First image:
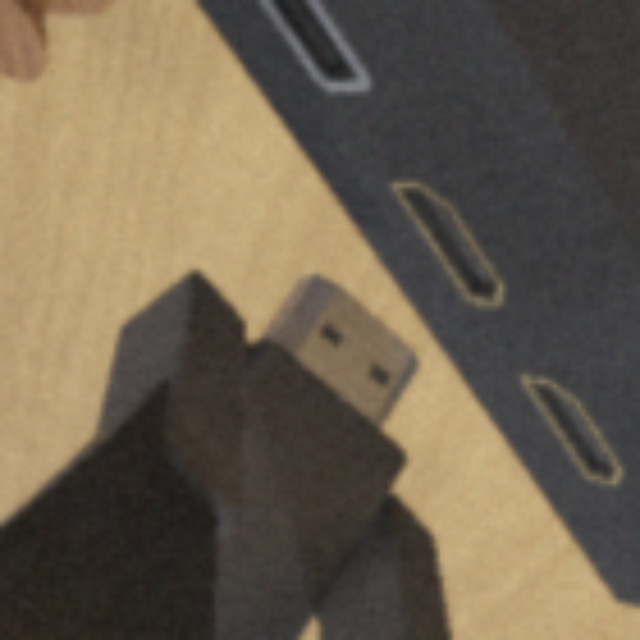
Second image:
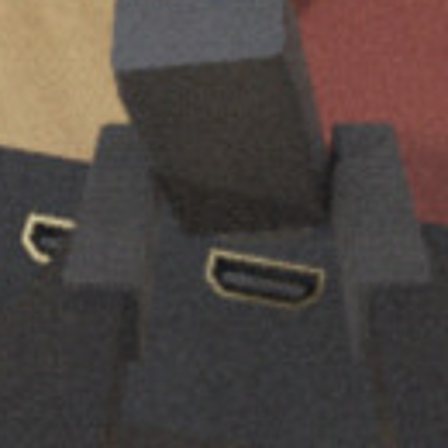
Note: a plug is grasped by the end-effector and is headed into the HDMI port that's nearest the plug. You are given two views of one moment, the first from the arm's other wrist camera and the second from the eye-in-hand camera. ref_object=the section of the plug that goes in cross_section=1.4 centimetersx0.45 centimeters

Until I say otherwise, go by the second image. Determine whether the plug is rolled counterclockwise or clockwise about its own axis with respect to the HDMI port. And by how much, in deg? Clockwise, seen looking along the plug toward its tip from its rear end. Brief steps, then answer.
Across its tip, its midline runs from [213, 231] to [320, 223]
Matched to the HDMI port, that would run from [215, 220] to [319, 233]
So it's rolled about 13° counterclockwise
So: Counterclockwise, 13°
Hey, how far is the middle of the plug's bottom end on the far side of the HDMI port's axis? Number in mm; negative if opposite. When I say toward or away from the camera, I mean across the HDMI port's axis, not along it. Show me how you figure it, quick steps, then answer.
The second image: tip at [267, 227], HDMI port at [263, 281]
The first image: tip at [366, 319], HDMI port at [453, 245]
Let g be the gap along the axis, d the offset away from the second image's camera, and s the offset to the right in the second image
s ≈ 1.1 mm
In the second image it looks 6.9 mm out along the axis: 0.37 g + 0.93 d - 0.01 s = 6.9
In the first image it looks 10.4 mm out along the axis: 0.88 g + 0.45 d - 0.15 s = 10.4
Solving: g = 10.3 mm, d = 3.3 mm
So: 3.3
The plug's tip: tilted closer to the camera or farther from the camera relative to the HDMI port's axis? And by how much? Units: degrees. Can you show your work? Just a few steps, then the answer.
Tip at [267, 227]
30 mm back along its center line: [226, 108]
If it were straight, that would be at [258, 114]
The difference has a component of 9.9 px farther from the camera
At about 7.99 px/mm, that's 9.9 / 7.99 = 1.2 mm
Its rear end leans asin(1.2 / 30) = 2° that way, so its tip points closer to the camera
So: Closer, 2°
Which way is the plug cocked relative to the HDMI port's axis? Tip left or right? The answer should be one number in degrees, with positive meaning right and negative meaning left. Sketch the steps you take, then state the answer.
Tip at [267, 227]
30 mm back along its center line: [226, 108]
If it were straight, that would be at [258, 114]
The difference has a component of 32.2 px left
At about 9.16 px/mm, that's 32.2 / 9.16 = 3.5 mm
Its rear end leans asin(3.5 / 30) = 7° that way, so its tip points right
So: 7
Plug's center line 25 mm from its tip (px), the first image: [224, 544]
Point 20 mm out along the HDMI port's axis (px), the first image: [330, 401]
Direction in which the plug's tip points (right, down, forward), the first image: [0.50, -0.82, 0.28]
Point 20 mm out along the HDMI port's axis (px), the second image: [258, 220]
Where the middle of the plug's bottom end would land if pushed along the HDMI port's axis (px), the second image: [269, 257]
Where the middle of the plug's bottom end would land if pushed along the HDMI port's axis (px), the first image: [427, 242]
